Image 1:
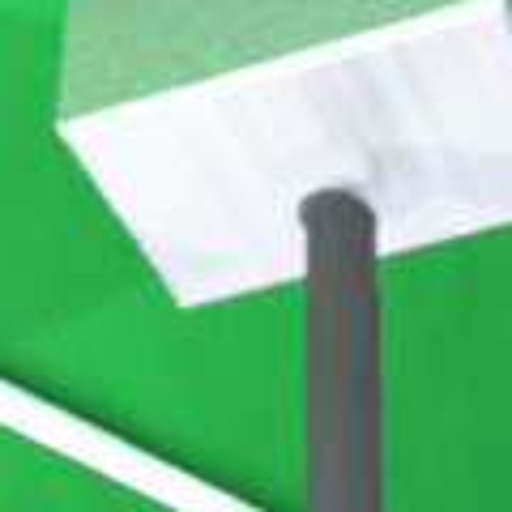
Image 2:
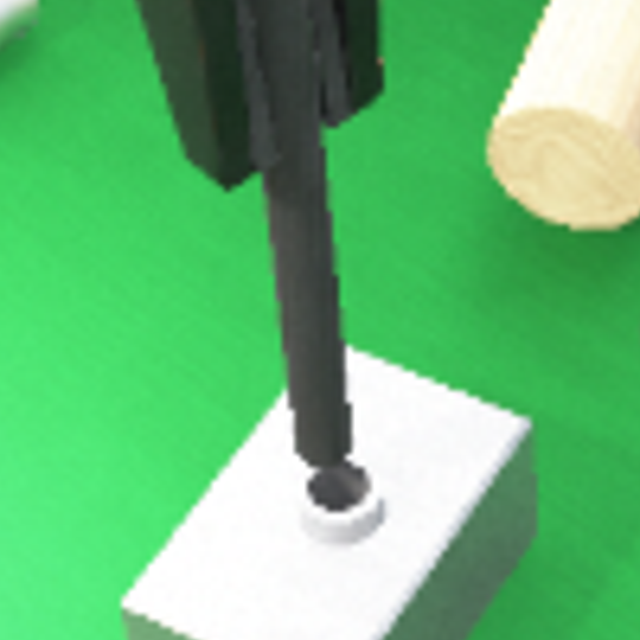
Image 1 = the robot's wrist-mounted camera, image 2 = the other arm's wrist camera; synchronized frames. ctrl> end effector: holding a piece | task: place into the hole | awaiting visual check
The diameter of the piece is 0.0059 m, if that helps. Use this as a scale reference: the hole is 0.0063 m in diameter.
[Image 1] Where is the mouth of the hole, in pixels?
(333, 214)
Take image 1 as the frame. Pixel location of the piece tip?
(340, 221)
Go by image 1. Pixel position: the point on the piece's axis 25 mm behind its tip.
(343, 470)
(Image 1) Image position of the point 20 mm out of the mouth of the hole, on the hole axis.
(335, 403)
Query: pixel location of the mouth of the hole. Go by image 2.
(338, 486)
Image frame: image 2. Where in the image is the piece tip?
(324, 444)
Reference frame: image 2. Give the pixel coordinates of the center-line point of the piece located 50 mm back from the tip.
(283, 76)
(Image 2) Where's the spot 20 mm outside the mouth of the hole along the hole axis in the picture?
(324, 350)
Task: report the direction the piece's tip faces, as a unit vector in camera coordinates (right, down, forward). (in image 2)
[0.03, 0.72, 0.69]
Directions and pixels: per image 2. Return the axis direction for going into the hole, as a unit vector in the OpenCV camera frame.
[0.03, 0.72, 0.69]
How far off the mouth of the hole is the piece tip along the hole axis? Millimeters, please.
3.4 mm
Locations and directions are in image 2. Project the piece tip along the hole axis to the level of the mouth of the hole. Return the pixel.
(326, 466)
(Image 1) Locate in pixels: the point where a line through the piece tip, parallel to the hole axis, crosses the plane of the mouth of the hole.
(340, 191)
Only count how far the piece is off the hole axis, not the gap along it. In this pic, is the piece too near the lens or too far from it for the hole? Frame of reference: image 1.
Too near
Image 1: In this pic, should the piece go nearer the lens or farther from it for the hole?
Farther
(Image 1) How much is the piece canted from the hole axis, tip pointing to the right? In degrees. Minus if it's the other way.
0
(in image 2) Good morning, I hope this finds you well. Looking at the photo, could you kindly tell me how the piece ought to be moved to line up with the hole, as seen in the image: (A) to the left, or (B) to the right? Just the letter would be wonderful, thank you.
B
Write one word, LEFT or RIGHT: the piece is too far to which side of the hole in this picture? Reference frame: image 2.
LEFT
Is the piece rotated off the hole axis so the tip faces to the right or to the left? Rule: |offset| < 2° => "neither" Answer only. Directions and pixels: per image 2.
neither
